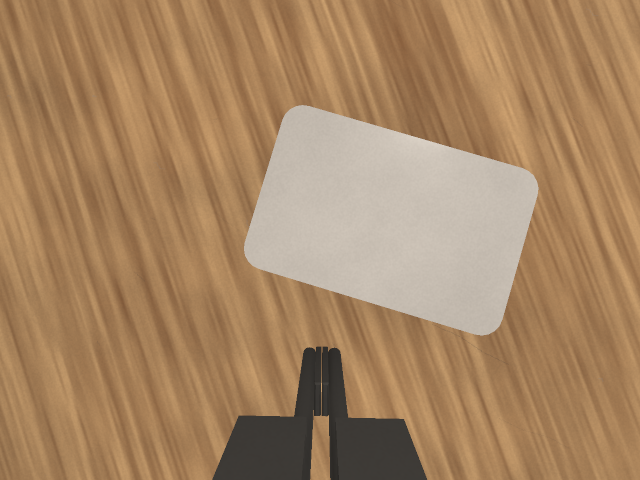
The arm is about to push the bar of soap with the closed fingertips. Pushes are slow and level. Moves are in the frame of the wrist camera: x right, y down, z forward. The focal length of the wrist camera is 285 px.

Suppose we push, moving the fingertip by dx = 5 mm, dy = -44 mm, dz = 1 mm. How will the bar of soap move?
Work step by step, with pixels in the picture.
The push goes from [321, 359] to [334, 232].
In the picture, it goes mostly up.
The center of mass is at [382, 222].
The push's line passes left of the center of mass.
Pushing up, left of the center of mass, turns it clockwise.
Answer: It slides, and turns clockwise by about 20° (seen from above).

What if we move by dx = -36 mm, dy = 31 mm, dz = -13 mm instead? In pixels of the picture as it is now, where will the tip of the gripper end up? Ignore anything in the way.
[203, 477]

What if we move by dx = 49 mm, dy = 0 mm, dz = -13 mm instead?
[483, 377]
